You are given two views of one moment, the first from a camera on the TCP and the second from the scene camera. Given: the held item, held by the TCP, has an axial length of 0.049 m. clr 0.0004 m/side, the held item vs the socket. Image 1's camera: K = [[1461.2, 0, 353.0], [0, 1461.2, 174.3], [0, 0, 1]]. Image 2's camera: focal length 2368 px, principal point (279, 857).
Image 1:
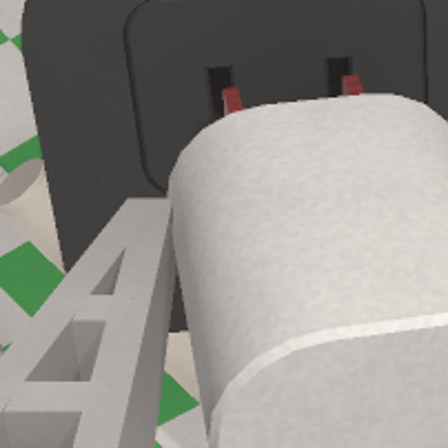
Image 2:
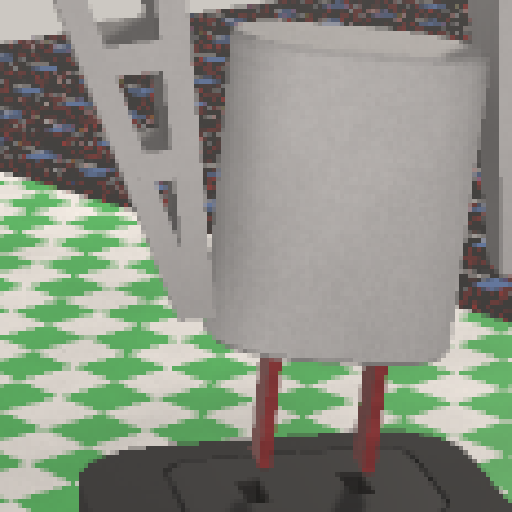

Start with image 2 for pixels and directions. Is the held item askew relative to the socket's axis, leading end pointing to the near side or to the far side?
Near side

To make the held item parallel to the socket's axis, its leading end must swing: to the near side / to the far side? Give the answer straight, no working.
Far side

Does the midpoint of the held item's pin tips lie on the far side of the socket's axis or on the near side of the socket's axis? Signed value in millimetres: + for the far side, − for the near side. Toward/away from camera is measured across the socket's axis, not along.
0

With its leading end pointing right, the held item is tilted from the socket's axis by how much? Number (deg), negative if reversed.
-6

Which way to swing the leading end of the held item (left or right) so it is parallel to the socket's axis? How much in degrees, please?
Right, 6 degrees

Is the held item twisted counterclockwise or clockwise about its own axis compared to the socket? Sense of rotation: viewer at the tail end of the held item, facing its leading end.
Clockwise
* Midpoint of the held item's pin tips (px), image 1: (290, 105)
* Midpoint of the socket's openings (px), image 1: (280, 93)
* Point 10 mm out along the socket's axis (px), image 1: (285, 144)
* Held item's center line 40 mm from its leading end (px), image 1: (370, 347)
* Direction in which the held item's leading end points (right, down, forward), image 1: [-0.20, -0.55, 0.81]
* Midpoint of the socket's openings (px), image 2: (304, 487)
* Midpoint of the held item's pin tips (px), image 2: (311, 464)
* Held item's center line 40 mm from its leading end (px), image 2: (351, 123)
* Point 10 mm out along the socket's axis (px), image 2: (304, 407)
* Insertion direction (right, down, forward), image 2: [0.00, 0.87, 0.49]
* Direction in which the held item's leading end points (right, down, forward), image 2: [-0.11, 0.88, 0.45]
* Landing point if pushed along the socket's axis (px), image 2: (311, 486)
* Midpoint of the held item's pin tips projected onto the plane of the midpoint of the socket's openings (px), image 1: (289, 91)

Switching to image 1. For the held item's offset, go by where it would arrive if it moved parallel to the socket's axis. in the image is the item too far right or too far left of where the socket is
too far right
